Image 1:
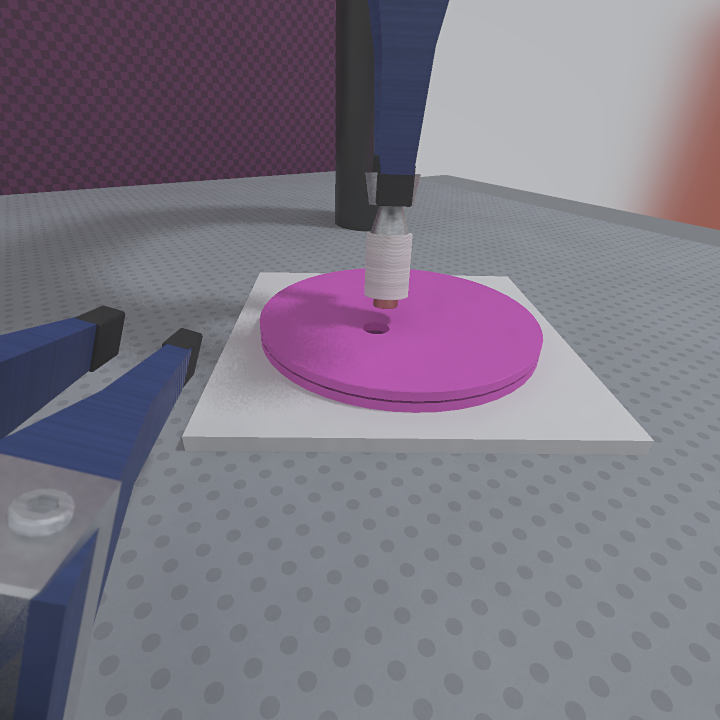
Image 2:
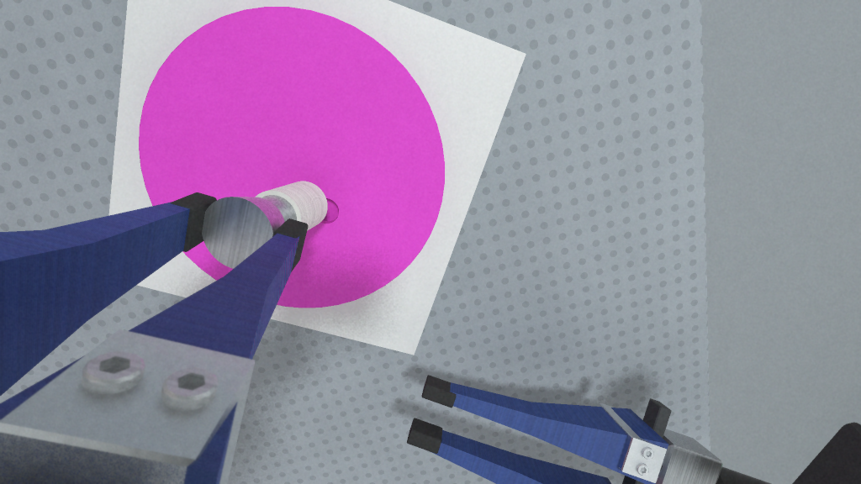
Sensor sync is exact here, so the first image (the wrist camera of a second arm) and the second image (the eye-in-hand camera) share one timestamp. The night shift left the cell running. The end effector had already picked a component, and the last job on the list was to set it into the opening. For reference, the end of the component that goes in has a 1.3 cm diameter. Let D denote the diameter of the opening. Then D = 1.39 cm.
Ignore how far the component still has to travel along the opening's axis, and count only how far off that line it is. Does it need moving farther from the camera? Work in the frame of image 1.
No.

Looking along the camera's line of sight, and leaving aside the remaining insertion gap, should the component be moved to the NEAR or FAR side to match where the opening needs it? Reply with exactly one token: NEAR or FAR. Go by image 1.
NEAR

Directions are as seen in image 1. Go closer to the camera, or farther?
Closer.

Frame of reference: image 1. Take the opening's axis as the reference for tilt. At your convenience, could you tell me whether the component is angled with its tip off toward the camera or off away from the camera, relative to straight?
Toward

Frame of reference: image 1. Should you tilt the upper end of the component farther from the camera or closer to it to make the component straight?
closer

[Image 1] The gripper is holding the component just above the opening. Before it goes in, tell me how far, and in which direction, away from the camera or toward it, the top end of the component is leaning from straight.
10 degrees, away from the camera

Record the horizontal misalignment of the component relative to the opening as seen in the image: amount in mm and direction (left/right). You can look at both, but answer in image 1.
4.2 mm right

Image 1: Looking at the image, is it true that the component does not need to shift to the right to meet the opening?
Yes
